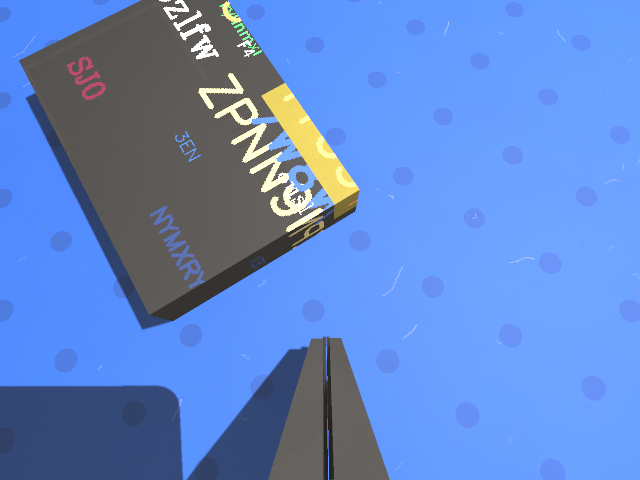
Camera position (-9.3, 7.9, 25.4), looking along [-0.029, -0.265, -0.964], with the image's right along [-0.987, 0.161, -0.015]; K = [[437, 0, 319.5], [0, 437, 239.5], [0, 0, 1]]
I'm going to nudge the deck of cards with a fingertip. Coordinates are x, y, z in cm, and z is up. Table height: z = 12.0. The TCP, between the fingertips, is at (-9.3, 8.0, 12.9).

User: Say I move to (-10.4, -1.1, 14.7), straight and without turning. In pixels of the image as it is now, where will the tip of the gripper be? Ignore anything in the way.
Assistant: (314, 35)

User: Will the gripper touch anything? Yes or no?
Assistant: Yes

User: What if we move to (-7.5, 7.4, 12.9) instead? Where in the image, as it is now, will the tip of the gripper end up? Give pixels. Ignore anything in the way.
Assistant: (261, 353)
